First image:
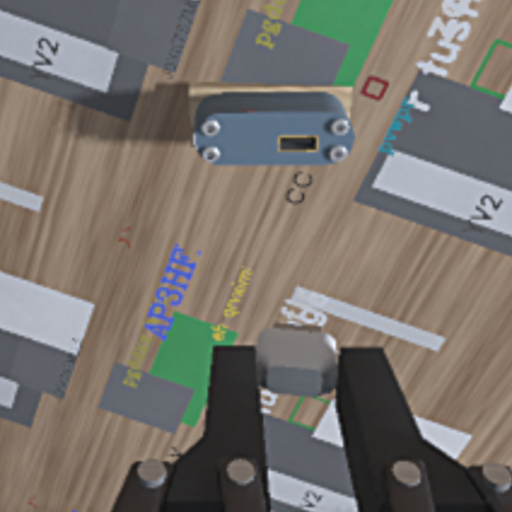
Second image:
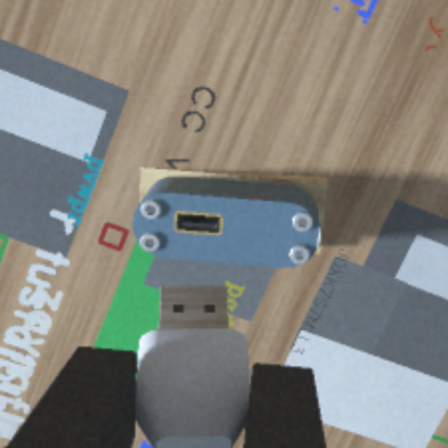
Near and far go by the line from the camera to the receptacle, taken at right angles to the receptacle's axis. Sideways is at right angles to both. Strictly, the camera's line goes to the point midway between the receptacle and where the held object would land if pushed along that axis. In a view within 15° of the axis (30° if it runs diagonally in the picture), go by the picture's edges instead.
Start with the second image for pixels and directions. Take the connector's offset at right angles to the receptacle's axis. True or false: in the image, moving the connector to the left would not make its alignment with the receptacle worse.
True
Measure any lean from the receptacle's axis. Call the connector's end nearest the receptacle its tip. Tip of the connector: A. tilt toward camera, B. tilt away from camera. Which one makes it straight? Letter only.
B
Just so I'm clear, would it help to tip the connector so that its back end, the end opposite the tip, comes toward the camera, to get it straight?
Yes
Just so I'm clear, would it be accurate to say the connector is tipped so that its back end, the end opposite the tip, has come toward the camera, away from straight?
No
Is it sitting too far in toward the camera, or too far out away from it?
Too far in toward the camera
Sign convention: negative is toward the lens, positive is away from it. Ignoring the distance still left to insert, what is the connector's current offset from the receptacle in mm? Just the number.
-16
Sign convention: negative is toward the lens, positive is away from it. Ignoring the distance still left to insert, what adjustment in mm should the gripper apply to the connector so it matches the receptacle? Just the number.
16
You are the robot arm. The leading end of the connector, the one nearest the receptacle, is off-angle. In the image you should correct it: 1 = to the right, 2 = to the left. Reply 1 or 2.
1
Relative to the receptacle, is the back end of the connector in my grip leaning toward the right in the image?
Yes
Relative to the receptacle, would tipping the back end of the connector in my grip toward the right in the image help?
No
